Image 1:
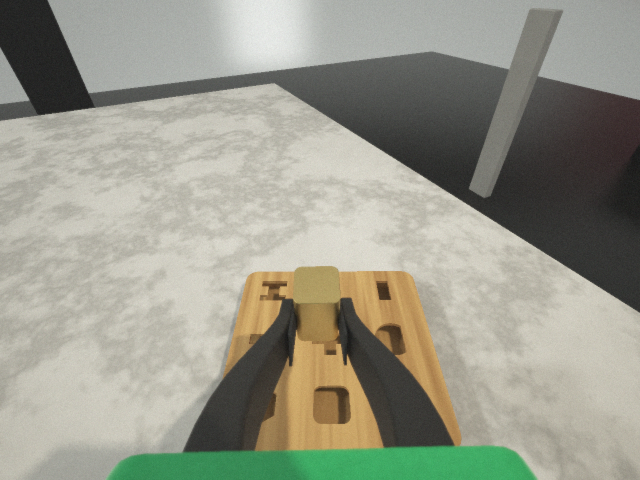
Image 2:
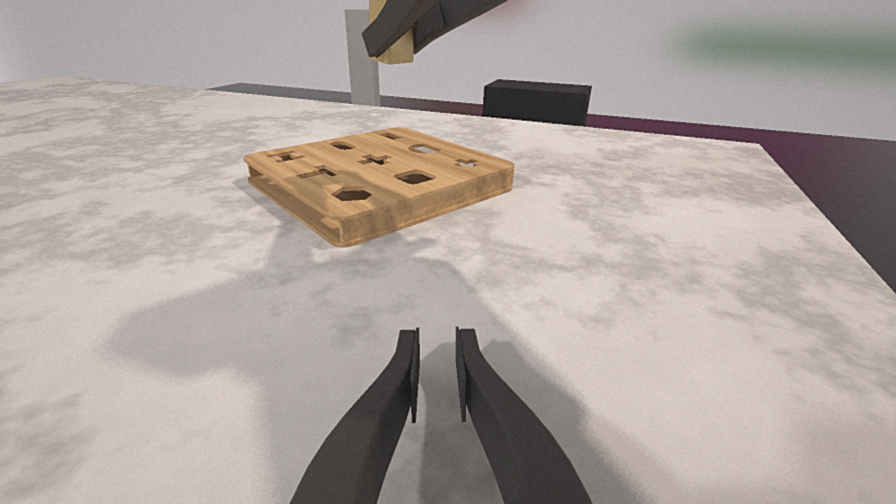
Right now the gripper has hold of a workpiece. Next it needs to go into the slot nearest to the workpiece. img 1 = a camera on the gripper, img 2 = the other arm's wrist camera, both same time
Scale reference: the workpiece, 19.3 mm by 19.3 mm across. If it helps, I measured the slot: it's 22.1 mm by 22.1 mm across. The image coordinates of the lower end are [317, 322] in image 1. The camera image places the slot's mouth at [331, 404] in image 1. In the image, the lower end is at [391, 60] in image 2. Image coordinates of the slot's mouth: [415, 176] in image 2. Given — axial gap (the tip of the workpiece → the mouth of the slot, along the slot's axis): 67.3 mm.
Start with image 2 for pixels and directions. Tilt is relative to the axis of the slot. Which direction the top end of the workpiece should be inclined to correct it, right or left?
It should be inclined to the left.
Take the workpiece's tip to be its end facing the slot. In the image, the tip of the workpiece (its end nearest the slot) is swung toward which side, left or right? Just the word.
left
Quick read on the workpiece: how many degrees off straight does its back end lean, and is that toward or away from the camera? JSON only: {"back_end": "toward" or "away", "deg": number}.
{"back_end": "toward", "deg": 5}
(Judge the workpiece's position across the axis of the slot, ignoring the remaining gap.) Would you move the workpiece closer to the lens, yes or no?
Yes
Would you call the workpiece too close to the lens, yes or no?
No
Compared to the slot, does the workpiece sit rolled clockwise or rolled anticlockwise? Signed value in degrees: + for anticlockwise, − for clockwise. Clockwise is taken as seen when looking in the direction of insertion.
1
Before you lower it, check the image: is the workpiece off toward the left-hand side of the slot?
Yes
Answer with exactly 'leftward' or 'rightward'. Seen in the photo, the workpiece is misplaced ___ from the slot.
leftward
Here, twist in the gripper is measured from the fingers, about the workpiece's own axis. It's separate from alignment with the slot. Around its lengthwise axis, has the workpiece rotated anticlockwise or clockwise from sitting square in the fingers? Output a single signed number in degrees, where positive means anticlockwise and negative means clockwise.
0
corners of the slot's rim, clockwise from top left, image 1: [313, 385], [348, 385], [351, 423], [312, 424]
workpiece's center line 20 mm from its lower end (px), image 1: [317, 299]
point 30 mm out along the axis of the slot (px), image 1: [332, 379]
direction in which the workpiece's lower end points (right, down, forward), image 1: [0.00, 0.70, 0.72]
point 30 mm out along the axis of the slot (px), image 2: [414, 128]
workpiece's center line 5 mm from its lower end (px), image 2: [391, 50]
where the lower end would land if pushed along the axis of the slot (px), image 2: [395, 175]
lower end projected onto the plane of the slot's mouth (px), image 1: [318, 387]
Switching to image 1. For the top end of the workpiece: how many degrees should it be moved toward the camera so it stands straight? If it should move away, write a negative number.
-6°
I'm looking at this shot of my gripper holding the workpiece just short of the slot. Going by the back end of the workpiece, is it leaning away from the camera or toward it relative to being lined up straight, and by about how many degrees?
Toward the camera, 6°
